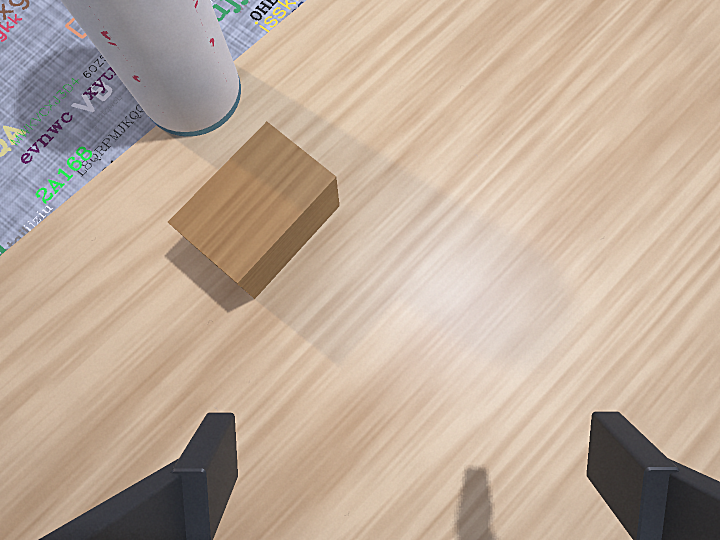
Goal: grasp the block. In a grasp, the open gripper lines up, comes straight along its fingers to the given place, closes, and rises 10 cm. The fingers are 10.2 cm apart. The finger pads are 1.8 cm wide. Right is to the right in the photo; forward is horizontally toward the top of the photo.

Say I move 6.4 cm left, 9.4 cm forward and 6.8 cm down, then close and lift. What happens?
It's held firmly, and lifts cleanly.

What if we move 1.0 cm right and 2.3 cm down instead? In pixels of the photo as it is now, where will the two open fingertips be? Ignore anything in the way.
(283, 439) and (589, 438)

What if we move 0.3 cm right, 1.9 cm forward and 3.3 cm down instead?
(269, 382) and (551, 381)

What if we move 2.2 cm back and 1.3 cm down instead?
(242, 517) and (578, 516)

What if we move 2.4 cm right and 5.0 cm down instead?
(328, 435) and (595, 434)

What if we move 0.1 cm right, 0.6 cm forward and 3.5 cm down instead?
(264, 418) and (549, 417)

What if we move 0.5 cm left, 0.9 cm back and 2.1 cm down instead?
(236, 468) and (549, 467)

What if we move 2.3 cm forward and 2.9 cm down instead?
(259, 370) and (546, 369)

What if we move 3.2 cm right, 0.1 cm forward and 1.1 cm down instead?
(348, 438) and (676, 437)
